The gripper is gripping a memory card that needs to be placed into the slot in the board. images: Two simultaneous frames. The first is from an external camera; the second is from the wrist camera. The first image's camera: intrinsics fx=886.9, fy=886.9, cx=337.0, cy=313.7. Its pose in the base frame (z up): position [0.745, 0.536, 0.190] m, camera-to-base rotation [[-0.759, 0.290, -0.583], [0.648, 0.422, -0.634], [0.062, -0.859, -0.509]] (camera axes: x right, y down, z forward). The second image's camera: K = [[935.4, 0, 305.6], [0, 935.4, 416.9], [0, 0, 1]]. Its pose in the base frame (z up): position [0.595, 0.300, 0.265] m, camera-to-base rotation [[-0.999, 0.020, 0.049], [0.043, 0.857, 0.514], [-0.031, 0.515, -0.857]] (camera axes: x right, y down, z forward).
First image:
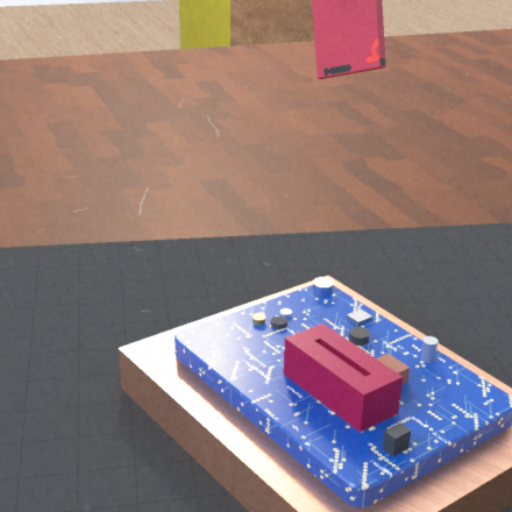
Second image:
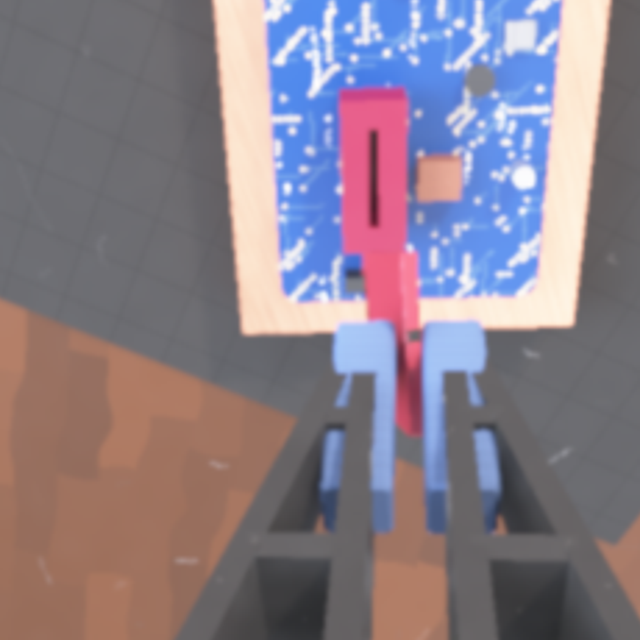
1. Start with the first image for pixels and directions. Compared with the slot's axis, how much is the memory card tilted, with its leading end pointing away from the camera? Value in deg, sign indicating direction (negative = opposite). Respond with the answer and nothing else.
-21
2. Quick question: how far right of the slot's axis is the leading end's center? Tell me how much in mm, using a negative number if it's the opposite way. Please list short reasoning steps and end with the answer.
Leading end at [350, 73], slot at [342, 356]
Gap along the axis ≈ 87.6 mm
Pushed straight in, it lands at [330, 356]
Its miss has a component of 11.5 px left
Scale that way ≈ 3.24 px/mm
Offset = 11.5 / 3.24 = 3.5 mm
Final answer: -3.5
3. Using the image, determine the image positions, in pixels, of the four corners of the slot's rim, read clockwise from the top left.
[314, 340], [320, 338], [371, 373], [365, 376]
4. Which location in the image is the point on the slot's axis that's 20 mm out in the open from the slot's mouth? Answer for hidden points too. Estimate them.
[346, 300]
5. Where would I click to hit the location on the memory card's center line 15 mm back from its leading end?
[346, 13]
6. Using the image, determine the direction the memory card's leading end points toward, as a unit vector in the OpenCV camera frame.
[0.07, 0.98, 0.17]
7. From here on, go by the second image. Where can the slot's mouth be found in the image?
[373, 180]
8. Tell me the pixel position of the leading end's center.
[373, 327]
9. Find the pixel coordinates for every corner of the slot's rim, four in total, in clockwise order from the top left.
[368, 129], [378, 129], [379, 227], [369, 228]
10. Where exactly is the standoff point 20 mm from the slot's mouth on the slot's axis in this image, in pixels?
[376, 206]
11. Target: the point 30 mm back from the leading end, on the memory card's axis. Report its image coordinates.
[410, 344]
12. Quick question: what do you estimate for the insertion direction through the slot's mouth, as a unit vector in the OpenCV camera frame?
[0.03, -0.52, 0.86]
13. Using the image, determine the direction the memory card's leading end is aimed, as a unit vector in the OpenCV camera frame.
[-0.09, -0.17, 0.98]
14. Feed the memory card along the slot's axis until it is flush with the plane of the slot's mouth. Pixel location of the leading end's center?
[362, 171]
